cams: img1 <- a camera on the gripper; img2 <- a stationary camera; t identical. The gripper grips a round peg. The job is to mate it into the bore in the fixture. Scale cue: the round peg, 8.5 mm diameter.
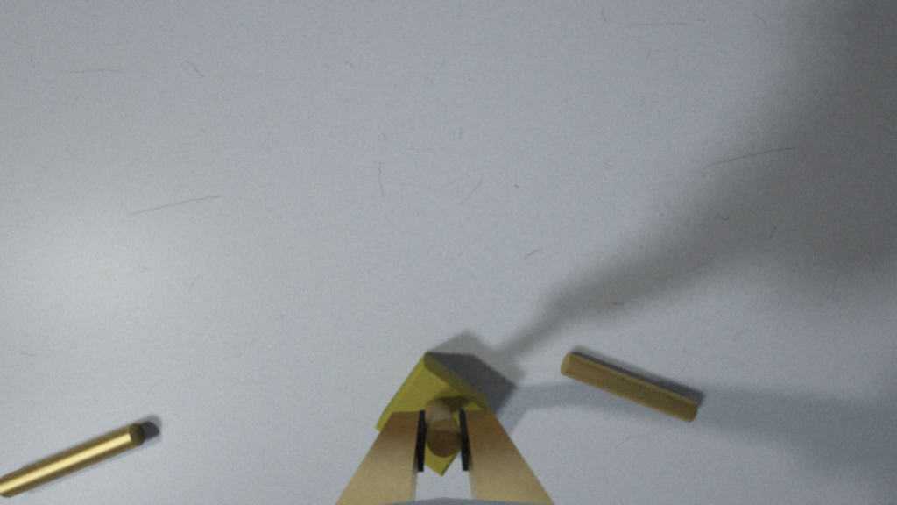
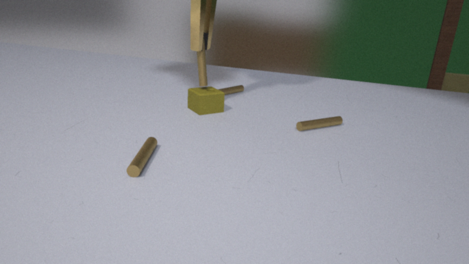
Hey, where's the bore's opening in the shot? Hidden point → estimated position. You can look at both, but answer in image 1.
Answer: [437, 433]
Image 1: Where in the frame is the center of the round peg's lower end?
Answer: [435, 411]
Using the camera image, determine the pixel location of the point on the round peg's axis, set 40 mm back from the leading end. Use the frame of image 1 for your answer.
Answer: [442, 431]
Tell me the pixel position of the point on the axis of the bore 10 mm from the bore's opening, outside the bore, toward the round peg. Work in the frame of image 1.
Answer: [437, 443]
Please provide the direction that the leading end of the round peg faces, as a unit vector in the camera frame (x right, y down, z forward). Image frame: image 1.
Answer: [-0.07, 0.19, 0.98]
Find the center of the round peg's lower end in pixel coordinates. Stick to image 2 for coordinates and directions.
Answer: [203, 85]
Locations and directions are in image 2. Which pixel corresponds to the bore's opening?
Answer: [210, 90]
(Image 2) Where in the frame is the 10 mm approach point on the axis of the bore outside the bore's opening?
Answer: [211, 80]
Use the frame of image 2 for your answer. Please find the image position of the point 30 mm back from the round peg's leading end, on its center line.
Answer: [201, 55]
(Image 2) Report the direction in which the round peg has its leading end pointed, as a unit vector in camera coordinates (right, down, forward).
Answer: [0.06, 0.97, 0.24]
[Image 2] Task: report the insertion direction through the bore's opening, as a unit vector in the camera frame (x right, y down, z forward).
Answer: [-0.05, 0.94, 0.35]
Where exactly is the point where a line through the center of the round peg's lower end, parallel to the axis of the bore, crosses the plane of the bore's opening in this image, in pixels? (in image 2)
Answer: [203, 89]
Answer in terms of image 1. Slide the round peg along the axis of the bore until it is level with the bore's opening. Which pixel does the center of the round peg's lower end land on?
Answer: [435, 408]
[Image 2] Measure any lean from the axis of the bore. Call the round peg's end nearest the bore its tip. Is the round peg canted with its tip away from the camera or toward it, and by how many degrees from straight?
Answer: Tip toward the camera, 6.7°
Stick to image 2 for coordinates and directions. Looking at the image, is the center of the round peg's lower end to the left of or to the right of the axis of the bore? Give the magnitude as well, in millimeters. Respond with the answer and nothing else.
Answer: Left, 7.4 mm
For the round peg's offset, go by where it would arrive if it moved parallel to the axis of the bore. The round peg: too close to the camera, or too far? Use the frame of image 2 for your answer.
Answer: Too far
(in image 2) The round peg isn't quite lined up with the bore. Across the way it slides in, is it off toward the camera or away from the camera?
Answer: away
